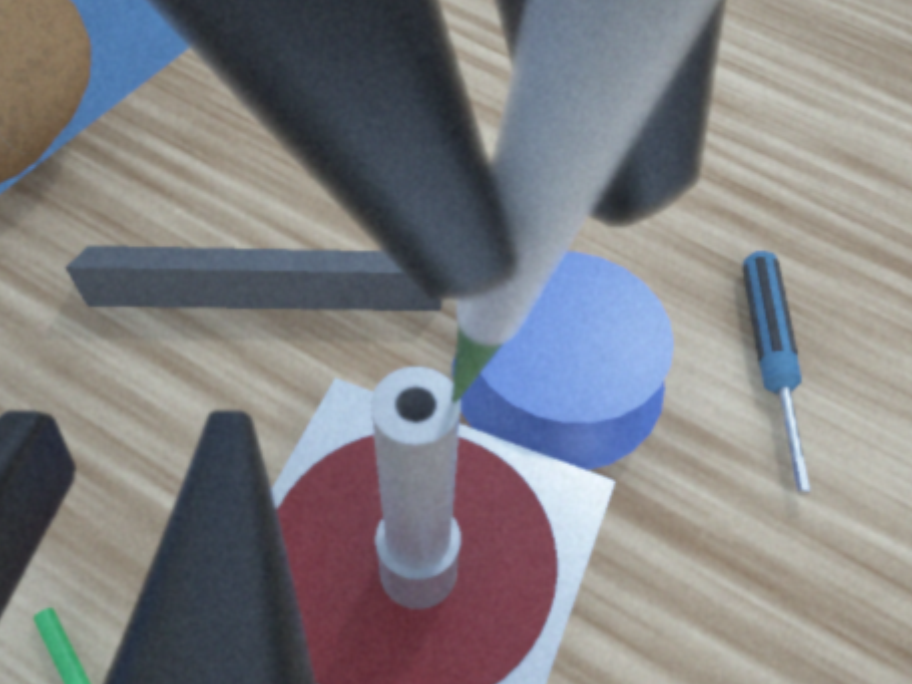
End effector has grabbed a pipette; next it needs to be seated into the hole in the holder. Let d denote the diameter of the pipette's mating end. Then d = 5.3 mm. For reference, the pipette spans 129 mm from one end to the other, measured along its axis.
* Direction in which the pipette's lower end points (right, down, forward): [-0.10, 0.12, 0.99]
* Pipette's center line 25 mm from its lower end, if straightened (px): (460, 299)
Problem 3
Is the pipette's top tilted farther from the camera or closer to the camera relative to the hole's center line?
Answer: Closer
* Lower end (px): (454, 399)
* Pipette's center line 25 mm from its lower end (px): (466, 371)
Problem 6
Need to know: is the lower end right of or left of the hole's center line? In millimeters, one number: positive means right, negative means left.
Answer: 6
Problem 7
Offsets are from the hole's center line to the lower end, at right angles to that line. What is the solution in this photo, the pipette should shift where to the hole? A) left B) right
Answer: A
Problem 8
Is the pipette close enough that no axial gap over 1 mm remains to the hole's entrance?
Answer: Yes
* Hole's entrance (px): (415, 404)
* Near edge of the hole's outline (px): (415, 422)
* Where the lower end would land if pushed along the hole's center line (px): (454, 400)
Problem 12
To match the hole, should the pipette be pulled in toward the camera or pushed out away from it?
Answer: Pulled in
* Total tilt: 23°
